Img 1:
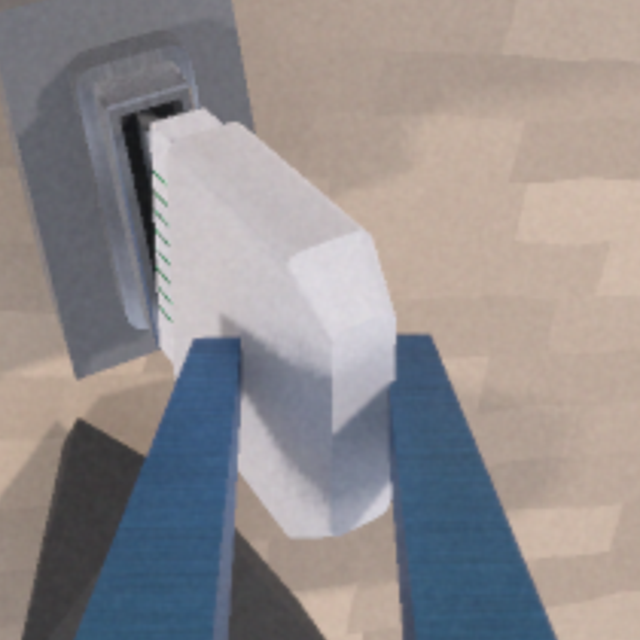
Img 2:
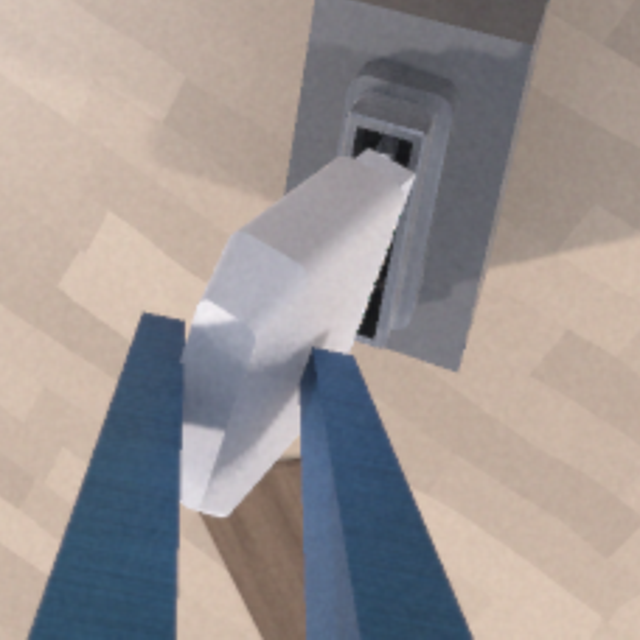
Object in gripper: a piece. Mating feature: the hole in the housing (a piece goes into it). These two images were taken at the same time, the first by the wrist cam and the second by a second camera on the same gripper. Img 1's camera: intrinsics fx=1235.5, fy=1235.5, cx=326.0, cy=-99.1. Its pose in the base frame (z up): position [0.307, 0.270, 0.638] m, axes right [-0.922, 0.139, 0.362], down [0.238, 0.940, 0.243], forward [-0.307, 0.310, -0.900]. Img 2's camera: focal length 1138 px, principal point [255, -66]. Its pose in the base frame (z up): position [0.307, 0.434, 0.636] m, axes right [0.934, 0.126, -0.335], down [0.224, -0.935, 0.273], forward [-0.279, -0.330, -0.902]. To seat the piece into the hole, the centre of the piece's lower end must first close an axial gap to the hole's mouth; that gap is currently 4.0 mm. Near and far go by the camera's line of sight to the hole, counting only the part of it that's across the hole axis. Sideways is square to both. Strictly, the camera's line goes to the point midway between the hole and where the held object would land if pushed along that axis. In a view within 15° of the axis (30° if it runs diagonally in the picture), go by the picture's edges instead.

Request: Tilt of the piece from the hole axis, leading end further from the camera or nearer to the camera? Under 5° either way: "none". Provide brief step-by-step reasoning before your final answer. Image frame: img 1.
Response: If it were straight, the piece would be seen about 33° from end-on
It's seen about 41° from end-on
Its tail end leans 41 - 33 = 8° further from the camera, so its leading end points nearer to the camera
Final answer: Nearer
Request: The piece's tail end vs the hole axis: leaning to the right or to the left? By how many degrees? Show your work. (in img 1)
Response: Leading end at [180, 229]
30 mm back along its center line: [317, 377]
If it were straight, that would be at [261, 380]
The difference has a component of 51.7 px to the right
At about 10.6 px/mm, that's 51.7 / 10.6 = 4.9 mm
Its tail end leans asin(4.9 / 30) = 9° that way, so its leading end points to the left
Final answer: 9° right
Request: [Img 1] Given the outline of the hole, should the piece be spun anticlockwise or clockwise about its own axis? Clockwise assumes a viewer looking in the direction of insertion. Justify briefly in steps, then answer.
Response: Across its leading end, its midline runs from [154, 237] to [206, 220]
Matched to the hole, that would run from [154, 241] to [206, 217]
So it's rolled about 7° clockwise
Final answer: Anticlockwise
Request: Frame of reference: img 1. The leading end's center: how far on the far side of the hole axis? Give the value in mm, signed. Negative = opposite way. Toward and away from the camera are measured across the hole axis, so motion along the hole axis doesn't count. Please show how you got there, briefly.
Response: Img 1: leading end at [180, 229], hole at [174, 220]
Img 2: leading end at [356, 259], hole at [365, 235]
Let g be the gap along the axis, d the offset away from img 1's camera, and s the offset to the right in img 1
s ≈ 0.2 mm
In img 1 it looks 1.2 mm out along the axis: 0.53 g + 0.85 d = 1.2
In img 2 it looks 3.1 mm out along the axis: 0.56 g - 0.74 d + 0.37 s = 3.1
Solving: g = 4.0 mm, d = -1.1 mm
Final answer: -1.1
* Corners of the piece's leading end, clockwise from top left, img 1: [149, 122], [203, 106], [209, 326], [159, 346]
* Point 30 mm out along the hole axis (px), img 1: [250, 365]
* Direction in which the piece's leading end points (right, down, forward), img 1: [-0.54, -0.27, 0.80]
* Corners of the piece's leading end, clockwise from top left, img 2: [369, 147], [416, 172], [345, 365], [301, 338]
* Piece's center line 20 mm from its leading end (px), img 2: [283, 327]
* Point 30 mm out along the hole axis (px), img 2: [296, 377]
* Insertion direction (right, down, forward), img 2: [0.34, -0.27, 0.90]
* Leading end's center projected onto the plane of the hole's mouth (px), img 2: [364, 242]
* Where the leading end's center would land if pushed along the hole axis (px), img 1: [172, 213]
